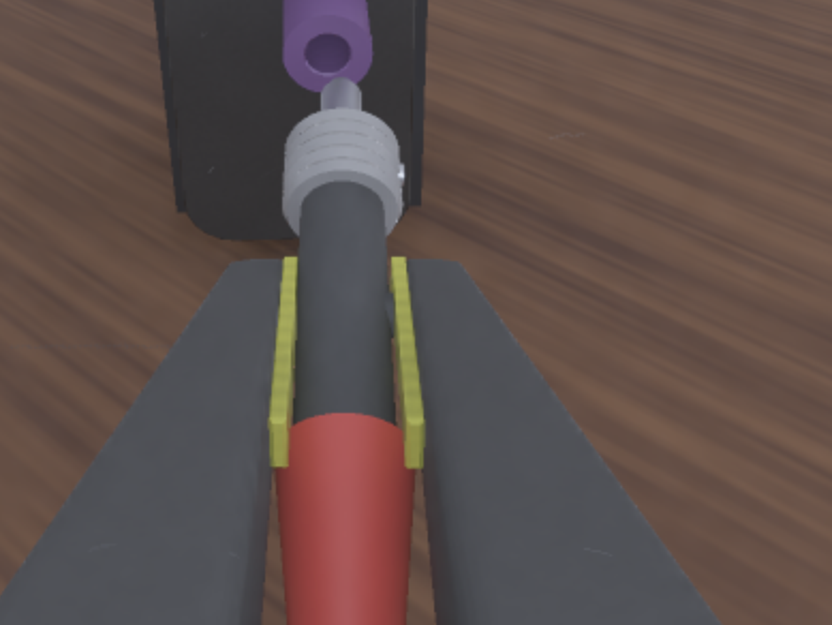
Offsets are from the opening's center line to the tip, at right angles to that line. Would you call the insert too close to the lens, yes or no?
No
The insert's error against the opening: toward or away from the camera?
Away
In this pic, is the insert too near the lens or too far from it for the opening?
Too far
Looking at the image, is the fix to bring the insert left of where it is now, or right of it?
The fix is to bring it left.
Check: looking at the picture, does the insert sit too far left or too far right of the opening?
Too far right
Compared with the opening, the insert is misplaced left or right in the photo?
Right
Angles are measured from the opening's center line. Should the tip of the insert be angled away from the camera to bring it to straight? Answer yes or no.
yes
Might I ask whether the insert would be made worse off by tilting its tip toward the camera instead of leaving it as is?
Yes
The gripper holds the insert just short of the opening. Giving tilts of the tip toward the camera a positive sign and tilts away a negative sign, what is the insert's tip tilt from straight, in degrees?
+5.2°
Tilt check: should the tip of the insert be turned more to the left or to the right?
left
